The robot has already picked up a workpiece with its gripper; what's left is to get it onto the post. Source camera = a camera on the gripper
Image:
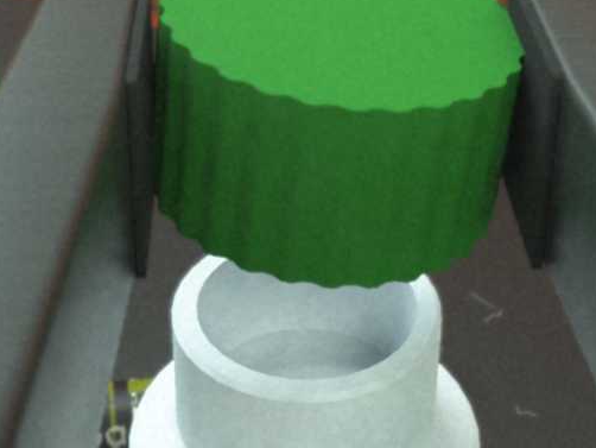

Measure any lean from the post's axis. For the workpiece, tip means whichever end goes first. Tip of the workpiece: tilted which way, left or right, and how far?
6° to the left
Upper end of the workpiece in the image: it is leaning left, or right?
right
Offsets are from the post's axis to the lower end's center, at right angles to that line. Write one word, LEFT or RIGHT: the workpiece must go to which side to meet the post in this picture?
LEFT
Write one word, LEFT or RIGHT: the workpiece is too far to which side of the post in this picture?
RIGHT
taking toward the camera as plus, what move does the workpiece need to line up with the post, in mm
-3.4 mm
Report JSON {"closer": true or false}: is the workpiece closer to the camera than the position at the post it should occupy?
{"closer": true}
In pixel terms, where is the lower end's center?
[321, 179]
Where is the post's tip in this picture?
[307, 303]
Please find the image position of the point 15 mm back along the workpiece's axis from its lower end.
[338, 54]
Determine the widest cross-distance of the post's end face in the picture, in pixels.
259 px
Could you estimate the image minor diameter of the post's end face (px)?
165 px
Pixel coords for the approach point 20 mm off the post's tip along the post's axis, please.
[309, 155]
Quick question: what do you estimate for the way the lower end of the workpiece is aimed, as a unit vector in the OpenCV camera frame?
[-0.12, 0.90, 0.42]
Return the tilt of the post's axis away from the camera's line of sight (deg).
51 deg
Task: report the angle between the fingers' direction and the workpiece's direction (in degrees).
90 deg
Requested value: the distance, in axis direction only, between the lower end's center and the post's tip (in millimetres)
19.2 mm
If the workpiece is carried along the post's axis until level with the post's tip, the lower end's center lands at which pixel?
[318, 323]
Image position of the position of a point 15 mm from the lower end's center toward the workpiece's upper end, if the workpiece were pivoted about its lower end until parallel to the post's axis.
[323, 54]
